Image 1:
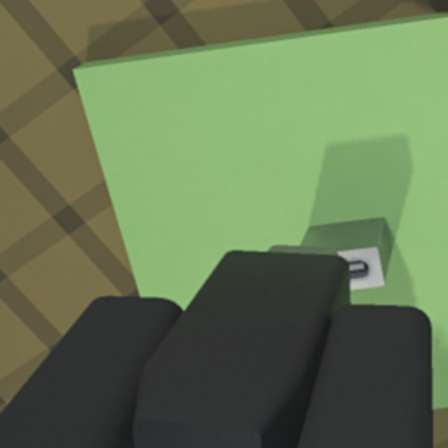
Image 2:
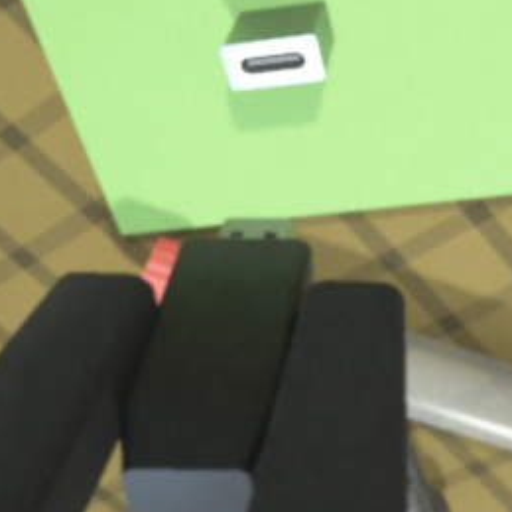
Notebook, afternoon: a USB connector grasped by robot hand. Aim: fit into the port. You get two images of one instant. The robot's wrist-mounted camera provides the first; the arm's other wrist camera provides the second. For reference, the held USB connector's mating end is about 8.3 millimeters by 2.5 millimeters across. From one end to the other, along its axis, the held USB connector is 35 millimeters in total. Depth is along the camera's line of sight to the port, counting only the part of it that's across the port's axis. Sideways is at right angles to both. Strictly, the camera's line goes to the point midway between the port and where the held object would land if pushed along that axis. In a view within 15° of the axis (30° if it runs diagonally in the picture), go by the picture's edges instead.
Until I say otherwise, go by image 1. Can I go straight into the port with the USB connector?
No. Turn the USB connector 10° counterclockwise, as seen from its back end. Shift the USB connector 4.8 mm right and 10.1 mm away from the camera. Then guide it straight in.
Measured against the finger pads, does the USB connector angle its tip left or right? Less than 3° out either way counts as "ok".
ok
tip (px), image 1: [303, 254]
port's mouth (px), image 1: [339, 271]
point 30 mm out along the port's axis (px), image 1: [294, 400]
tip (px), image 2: [259, 225]
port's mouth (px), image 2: [272, 63]
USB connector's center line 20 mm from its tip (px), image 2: [225, 356]
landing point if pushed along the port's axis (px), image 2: [287, 140]
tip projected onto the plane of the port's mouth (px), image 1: [329, 196]
